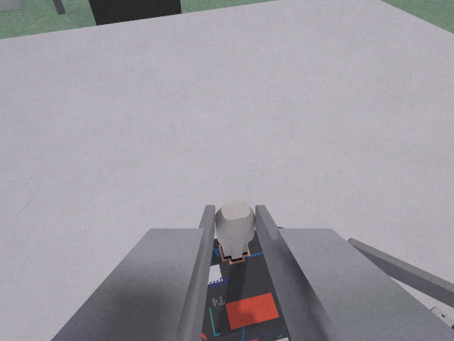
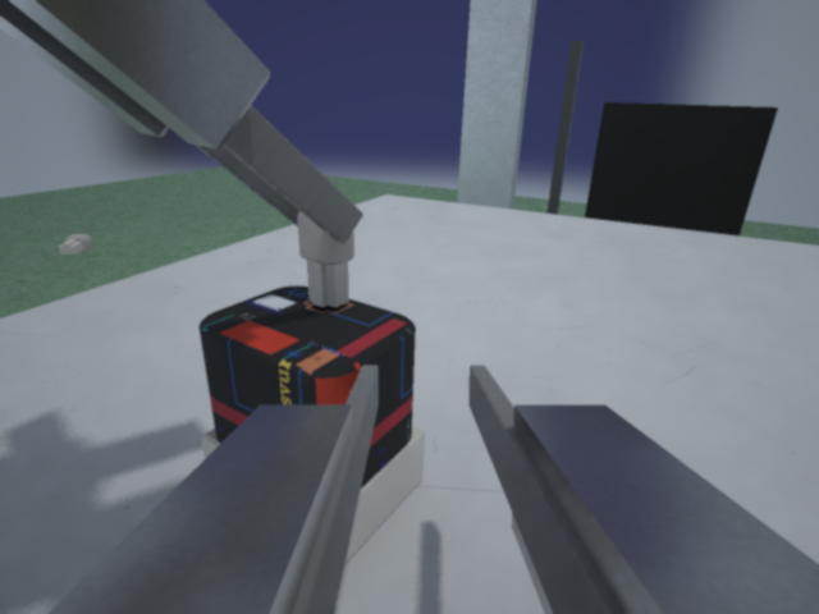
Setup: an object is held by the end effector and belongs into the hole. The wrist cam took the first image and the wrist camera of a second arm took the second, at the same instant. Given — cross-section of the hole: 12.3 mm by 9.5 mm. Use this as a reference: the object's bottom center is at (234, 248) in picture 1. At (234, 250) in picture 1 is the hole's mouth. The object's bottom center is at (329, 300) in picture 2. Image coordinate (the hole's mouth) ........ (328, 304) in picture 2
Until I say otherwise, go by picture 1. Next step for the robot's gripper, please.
It's lined up and straight, so slide it straight in.
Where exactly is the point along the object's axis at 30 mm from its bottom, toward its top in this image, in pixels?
(235, 215)
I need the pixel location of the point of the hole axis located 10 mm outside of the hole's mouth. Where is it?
(234, 240)
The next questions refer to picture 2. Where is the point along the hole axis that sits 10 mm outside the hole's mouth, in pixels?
(327, 275)
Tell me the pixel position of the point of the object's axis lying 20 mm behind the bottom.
(326, 241)
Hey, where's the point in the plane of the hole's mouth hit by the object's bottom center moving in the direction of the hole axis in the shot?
(329, 303)
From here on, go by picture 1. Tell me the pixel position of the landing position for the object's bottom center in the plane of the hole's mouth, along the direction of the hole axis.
(234, 249)
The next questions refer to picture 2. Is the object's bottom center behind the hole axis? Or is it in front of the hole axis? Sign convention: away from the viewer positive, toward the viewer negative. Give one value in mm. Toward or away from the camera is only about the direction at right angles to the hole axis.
0.1
